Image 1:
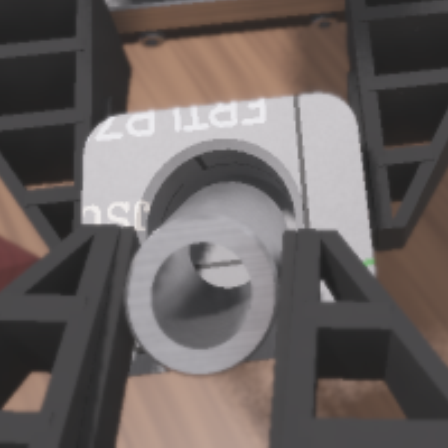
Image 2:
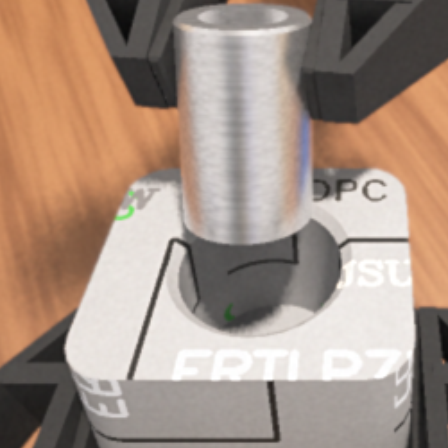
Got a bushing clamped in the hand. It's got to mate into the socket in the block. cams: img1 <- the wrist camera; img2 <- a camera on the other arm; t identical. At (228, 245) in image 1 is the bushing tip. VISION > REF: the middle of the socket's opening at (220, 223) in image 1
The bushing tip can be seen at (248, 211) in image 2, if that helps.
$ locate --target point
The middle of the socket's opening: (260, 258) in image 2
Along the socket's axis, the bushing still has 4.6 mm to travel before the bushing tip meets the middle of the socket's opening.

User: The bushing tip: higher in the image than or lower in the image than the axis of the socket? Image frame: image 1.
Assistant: Lower
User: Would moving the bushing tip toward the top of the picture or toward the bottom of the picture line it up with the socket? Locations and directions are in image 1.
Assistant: Up
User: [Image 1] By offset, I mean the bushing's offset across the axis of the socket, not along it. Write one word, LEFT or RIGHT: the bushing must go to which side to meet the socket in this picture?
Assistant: LEFT
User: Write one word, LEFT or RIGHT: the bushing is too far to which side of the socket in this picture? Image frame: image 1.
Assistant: RIGHT
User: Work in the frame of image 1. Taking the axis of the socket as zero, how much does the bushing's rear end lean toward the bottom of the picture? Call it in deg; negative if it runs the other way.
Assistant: 17
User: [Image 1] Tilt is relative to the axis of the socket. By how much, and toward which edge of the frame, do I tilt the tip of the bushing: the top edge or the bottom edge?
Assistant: 17° toward the bottom edge
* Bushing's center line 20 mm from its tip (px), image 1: (207, 283)
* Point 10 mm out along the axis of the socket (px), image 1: (210, 213)
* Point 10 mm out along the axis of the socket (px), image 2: (253, 198)
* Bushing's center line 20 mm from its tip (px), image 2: (244, 56)
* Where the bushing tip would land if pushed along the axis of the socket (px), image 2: (252, 238)
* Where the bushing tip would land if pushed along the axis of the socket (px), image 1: (232, 249)
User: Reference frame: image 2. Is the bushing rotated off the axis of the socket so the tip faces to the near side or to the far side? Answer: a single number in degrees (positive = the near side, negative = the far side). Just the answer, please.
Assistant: 16
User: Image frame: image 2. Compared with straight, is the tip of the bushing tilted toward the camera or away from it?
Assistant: The tip is tilted 16° toward the camera.
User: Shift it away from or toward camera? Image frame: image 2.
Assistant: Toward
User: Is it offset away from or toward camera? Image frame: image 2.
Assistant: Away
